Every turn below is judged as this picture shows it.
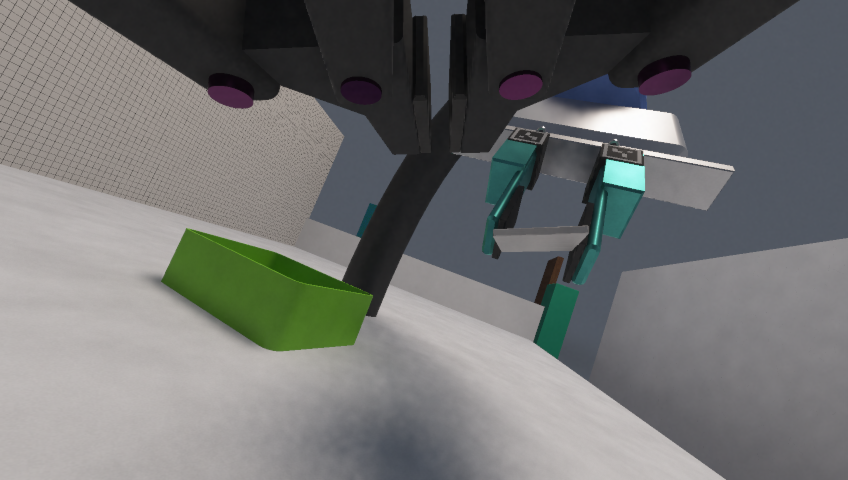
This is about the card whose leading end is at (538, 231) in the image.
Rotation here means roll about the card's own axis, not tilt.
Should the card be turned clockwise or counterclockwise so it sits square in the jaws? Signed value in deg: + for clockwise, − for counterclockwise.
20
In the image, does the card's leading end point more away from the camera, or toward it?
Toward
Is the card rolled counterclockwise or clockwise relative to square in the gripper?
Counterclockwise
